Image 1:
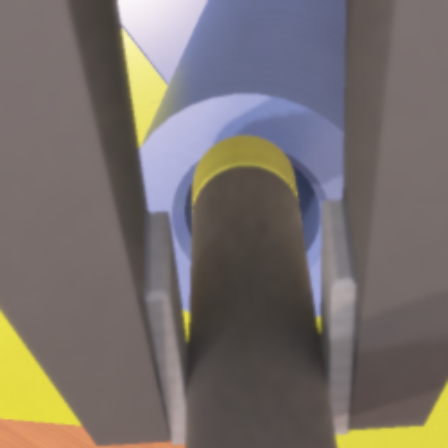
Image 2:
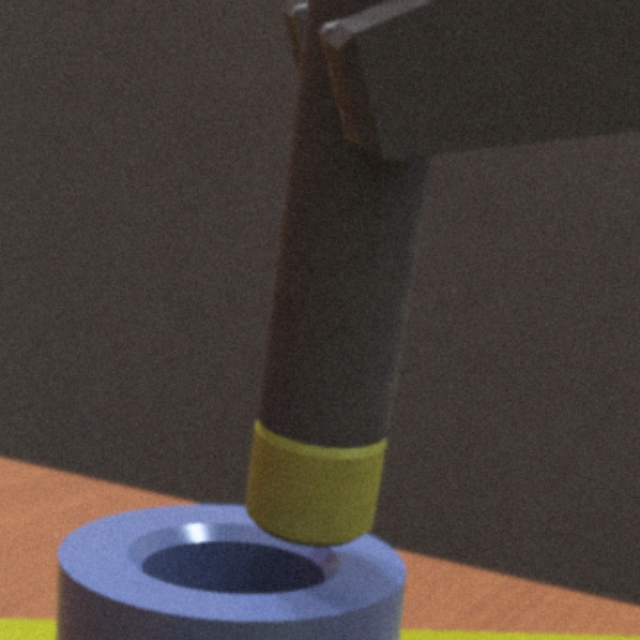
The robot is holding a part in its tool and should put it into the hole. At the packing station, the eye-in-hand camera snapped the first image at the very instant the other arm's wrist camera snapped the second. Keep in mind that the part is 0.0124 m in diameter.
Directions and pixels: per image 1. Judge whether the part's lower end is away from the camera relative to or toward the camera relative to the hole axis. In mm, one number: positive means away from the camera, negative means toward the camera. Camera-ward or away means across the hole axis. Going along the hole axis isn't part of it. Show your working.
Image 1: leading end at (243, 181), hole at (250, 220)
Image 2: leading end at (308, 523), hole at (235, 556)
Let g be the gap along the axis, d the offset away from image 1's camera, and s the offset to the right in image 1
s ≈ -2.0 mm
In image 1 it looks -4.4 mm out along the axis: 0.45 g + 0.89 d + 0.01 s = -4.4
In image 2 it looks 3.6 mm out along the axis: 0.94 g + 0.04 d - 0.33 s = 3.6
Solving: g = 3.4 mm, d = -6.6 mm
Answer: -6.6

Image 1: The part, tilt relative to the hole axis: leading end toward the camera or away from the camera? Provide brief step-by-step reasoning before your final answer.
If it were straight, the part would be seen about 25° from end-on
It's seen about 22° from end-on
Its tail end leans 25 - 22 = 3° toward the camera, so its leading end points away from the camera
Answer: away

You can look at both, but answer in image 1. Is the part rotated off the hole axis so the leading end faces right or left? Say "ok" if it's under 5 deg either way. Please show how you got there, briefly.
Leading end at (243, 181)
50 mm back along its center line: (258, 406)
If it were straight, that would be at (181, 422)
The difference has a component of 70.2 px right
At about 11.49 px/mm, that's 70.2 / 11.49 = 6.1 mm
Its tail end leans asin(6.1 / 50) = 7° that way, so its leading end points left
Answer: left
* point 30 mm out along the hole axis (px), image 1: (221, 345)
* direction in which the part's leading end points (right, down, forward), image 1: [-0.02, -0.57, 0.82]
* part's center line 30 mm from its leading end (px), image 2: (351, 218)
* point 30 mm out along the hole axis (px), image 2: (255, 243)
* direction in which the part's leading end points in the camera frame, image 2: [-0.15, 0.91, 0.38]
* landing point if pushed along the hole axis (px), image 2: (305, 556)
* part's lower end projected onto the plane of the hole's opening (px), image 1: (246, 169)

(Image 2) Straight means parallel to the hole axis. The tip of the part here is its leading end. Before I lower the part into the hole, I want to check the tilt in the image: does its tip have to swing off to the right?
Yes

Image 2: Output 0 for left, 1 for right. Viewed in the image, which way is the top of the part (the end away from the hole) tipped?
1
